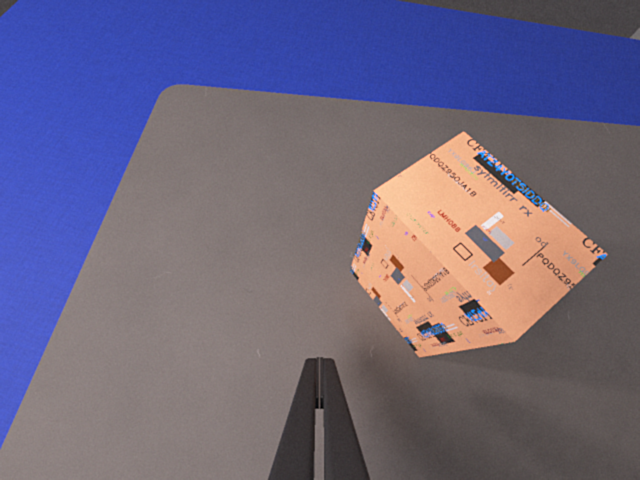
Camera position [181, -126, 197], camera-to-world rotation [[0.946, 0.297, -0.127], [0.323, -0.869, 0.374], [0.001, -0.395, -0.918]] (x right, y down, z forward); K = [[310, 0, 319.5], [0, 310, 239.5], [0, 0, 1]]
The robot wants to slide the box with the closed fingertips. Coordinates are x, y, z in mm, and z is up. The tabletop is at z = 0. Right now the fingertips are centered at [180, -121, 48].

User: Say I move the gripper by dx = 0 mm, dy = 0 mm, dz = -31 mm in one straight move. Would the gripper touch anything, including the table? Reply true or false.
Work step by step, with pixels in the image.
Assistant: Path of the gripper's tip: [319, 362] to [319, 364]
Height above the table: 48 mm to 17 mm
Nothing is in the way.
Answer: false

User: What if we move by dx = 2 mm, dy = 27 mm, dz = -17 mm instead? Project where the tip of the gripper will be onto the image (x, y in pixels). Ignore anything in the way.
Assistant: [339, 313]

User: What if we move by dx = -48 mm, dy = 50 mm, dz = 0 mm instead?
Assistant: [263, 234]

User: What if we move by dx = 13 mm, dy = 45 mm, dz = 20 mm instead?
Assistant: [381, 266]

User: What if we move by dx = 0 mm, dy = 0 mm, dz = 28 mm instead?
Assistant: [319, 360]

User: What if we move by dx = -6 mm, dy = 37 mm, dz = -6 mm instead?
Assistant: [331, 284]

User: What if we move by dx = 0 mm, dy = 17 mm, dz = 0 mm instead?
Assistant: [331, 325]

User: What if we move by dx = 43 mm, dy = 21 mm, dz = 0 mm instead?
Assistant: [423, 348]
